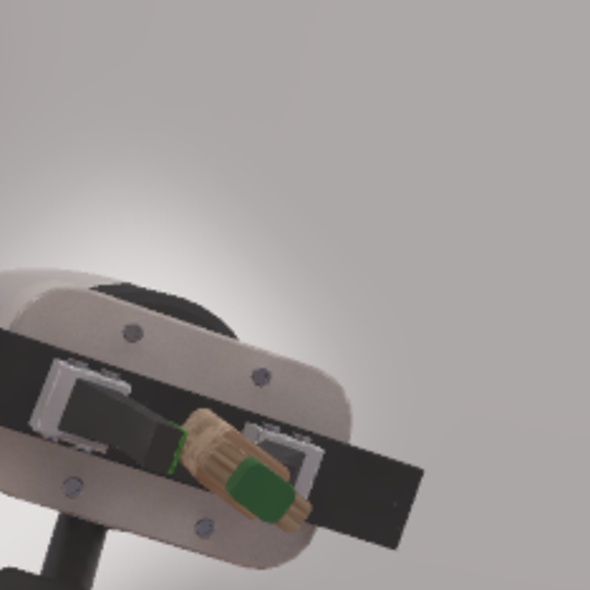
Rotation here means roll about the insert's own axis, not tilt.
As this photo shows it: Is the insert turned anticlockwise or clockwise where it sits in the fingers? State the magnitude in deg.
clockwise, 17.6°
